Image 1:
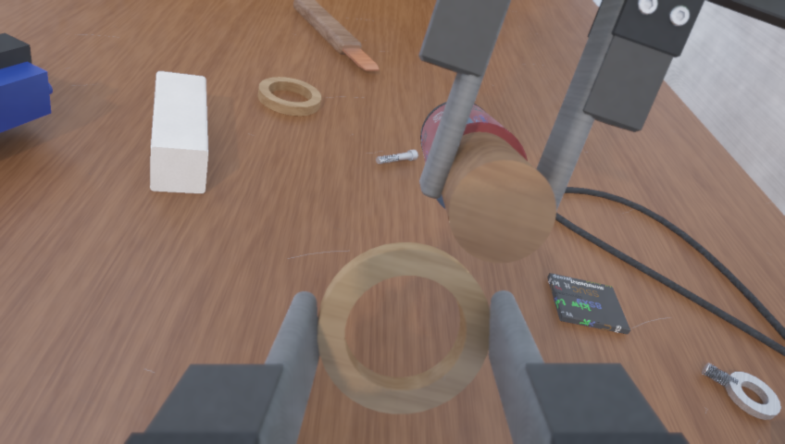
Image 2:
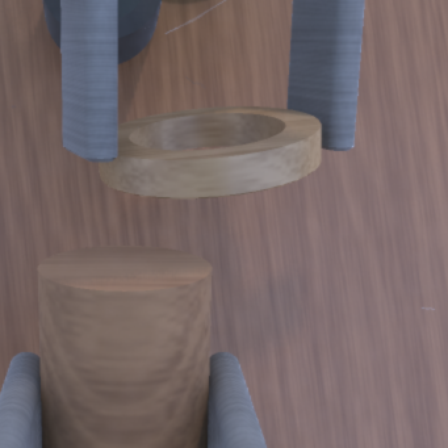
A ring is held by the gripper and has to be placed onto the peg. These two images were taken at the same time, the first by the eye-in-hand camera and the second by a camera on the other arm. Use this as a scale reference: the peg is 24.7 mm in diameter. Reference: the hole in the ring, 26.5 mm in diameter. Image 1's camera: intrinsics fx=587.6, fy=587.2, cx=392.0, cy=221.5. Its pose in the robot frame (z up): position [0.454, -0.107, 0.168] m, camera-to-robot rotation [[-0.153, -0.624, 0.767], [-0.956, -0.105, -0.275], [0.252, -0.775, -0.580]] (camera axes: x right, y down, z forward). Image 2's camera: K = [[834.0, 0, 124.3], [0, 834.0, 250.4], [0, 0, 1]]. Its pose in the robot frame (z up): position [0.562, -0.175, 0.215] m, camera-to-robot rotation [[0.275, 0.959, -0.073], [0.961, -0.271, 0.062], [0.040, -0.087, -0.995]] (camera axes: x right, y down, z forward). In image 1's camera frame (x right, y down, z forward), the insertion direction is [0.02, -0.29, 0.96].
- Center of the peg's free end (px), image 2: (124, 266)
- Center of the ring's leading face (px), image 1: (402, 323)
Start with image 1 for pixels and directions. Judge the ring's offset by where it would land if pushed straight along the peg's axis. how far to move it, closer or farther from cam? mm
closer, 17.0 mm
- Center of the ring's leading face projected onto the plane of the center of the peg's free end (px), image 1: (402, 304)
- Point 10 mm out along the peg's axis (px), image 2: (124, 196)
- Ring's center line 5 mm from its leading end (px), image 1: (405, 332)
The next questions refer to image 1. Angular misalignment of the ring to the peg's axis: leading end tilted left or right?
Left
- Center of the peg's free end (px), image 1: (502, 213)
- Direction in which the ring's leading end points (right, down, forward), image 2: [0.10, 0.93, 0.35]
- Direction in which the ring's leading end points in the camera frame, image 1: [-0.11, -0.21, 0.97]
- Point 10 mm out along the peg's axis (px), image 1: (510, 226)
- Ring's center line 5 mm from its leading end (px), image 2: (207, 137)
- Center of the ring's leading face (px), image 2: (208, 165)
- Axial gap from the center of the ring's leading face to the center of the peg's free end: 10.1 mm
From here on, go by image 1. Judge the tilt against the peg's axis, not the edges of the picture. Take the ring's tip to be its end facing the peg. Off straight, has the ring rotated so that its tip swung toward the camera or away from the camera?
Away from the camera
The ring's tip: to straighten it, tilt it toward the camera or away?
Toward, by 3°.
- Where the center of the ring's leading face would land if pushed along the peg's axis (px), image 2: (207, 223)
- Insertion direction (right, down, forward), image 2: [0.00, 0.97, 0.24]
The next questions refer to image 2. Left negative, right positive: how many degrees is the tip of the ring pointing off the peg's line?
5°
